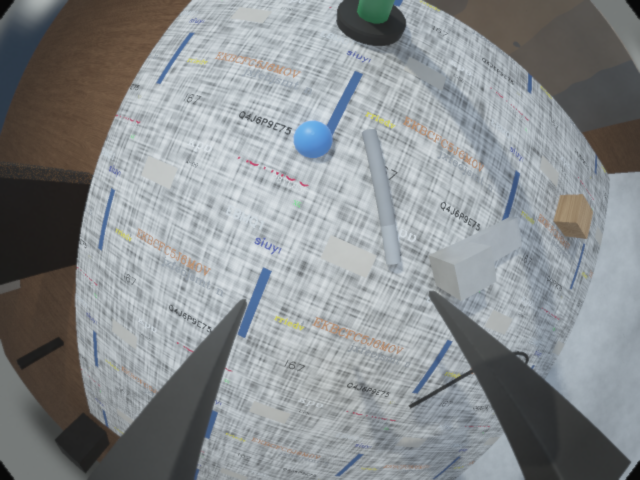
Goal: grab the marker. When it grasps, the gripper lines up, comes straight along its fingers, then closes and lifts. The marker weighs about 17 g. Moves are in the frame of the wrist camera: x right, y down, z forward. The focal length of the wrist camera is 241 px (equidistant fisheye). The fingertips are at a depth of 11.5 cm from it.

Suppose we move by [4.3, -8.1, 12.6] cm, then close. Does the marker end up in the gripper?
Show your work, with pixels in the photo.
Open fingertips: [326, 190] and [413, 190]
Their height above the table: 0.4 cm
Way in: clear.
The fingers overlap it by 1.3 cm from their tips.
Width at the pads: 1.6 cm
Once gripped, the pads press on it about 10° from head-on.
Weight: about 17 g
Center of mass: [382, 196]
The pads can hold that.
Answer: Yes
